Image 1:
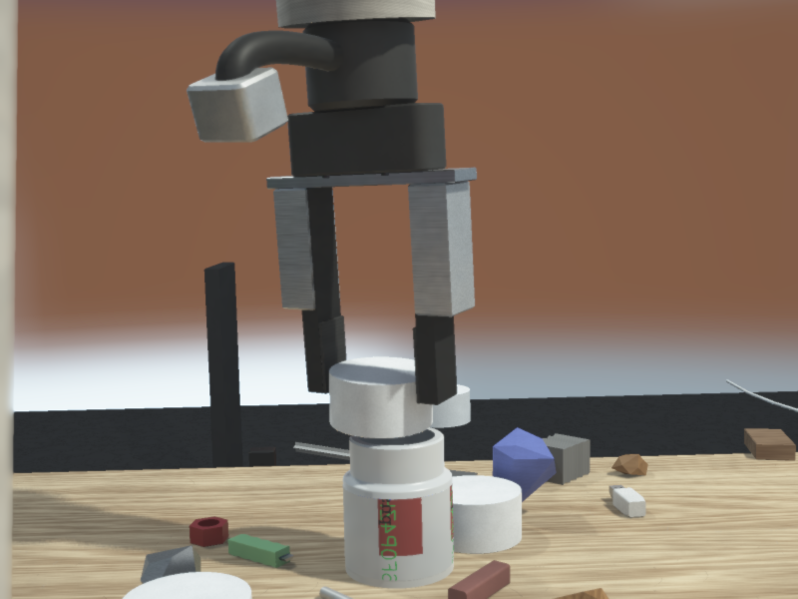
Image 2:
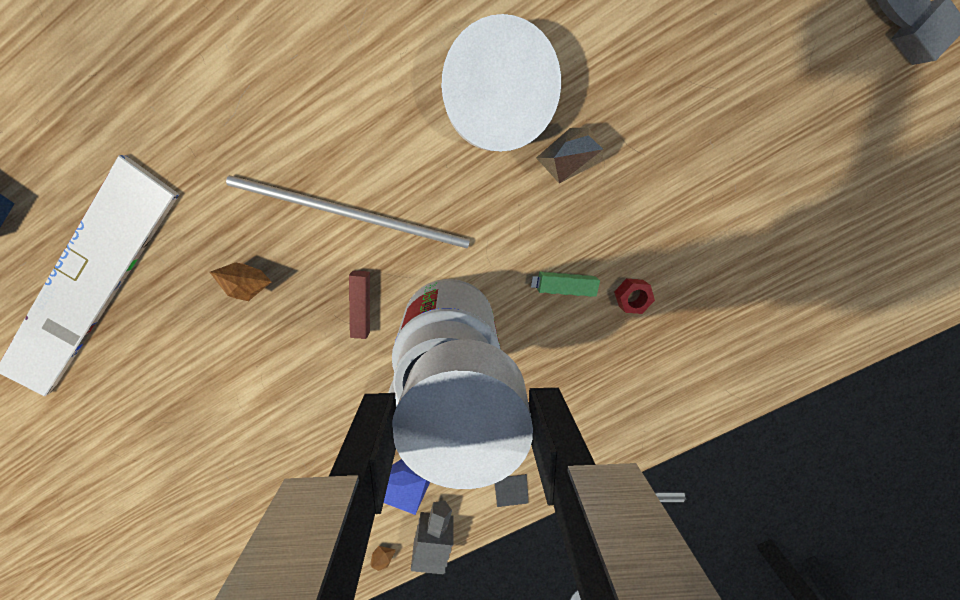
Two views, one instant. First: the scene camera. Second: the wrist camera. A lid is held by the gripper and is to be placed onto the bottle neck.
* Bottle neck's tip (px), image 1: (396, 435)
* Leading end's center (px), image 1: (381, 421)
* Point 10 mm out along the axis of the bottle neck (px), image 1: (396, 416)
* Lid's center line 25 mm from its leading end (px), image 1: (381, 374)
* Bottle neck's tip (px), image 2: (445, 385)
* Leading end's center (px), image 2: (465, 393)
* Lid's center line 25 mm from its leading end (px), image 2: (462, 429)
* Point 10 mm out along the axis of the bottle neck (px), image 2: (445, 398)
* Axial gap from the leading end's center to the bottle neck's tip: 6.5 mm
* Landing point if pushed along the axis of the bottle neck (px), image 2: (465, 385)
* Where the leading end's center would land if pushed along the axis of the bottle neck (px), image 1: (381, 433)
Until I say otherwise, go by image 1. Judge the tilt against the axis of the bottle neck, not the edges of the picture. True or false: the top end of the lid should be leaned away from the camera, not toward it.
True
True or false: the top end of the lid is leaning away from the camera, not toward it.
False
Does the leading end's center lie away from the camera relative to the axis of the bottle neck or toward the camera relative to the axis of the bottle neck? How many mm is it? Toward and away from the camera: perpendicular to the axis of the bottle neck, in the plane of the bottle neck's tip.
Away, 5.0 mm
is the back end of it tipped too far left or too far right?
right
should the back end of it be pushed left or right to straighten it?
left
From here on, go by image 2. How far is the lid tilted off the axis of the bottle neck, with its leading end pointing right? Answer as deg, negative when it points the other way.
4
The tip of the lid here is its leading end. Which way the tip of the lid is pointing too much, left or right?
It points too much to the right.
